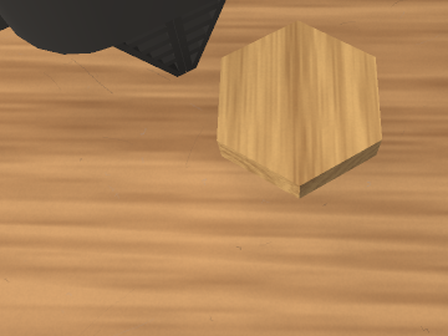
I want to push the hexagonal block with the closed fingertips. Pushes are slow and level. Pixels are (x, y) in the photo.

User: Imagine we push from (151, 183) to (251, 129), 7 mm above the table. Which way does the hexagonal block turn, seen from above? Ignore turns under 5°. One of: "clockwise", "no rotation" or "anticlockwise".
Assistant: no rotation
